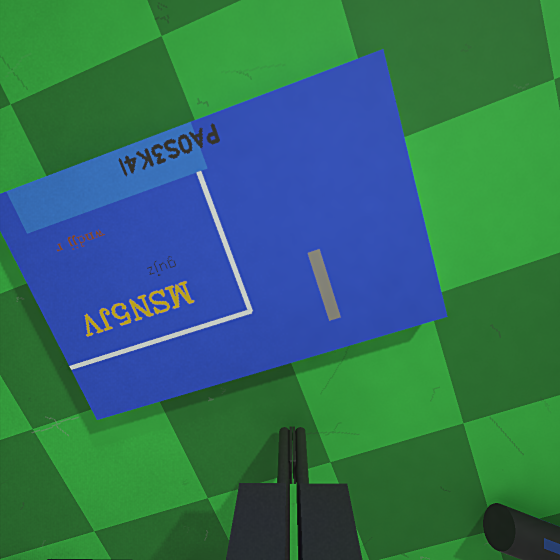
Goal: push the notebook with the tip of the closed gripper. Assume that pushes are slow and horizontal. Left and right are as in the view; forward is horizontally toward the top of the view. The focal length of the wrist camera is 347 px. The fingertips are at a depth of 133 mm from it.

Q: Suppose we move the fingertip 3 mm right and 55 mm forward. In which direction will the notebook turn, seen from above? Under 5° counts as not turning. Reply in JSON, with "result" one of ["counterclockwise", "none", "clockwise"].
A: {"result": "counterclockwise"}

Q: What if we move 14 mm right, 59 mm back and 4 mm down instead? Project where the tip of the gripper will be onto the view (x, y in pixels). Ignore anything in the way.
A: [324, 549]

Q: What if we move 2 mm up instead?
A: [292, 440]

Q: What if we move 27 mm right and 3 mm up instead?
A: [365, 442]
